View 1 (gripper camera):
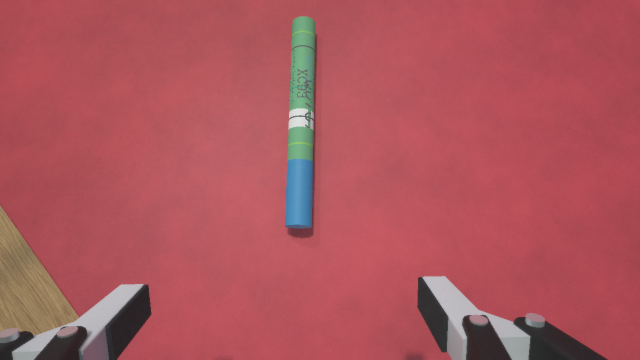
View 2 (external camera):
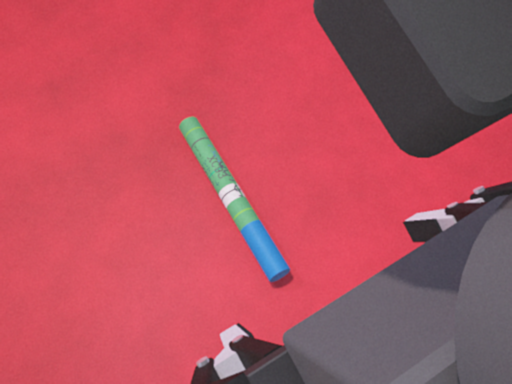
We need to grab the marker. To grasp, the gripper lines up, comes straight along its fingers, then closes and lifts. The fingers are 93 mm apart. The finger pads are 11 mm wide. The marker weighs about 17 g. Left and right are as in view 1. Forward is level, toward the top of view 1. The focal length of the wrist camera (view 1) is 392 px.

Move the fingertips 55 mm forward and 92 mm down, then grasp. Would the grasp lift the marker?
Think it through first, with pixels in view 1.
Open fingertips: (221, 198) and (373, 194)
Their height above the table: 8 mm
Way in: clear.
The fingers overlap it by 12 mm from their tips.
Width at the pads: 15 mm
Once gripped, the pads press on it head-on.
Weight: about 17 g
Center of mass: (301, 118)
The pads can hold that.
Answer: Yes.

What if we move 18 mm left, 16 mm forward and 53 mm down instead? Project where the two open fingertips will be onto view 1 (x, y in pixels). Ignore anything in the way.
(159, 260) and (351, 256)

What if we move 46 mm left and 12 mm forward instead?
(23, 262) and (288, 256)

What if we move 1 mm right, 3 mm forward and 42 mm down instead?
(190, 287) and (395, 282)
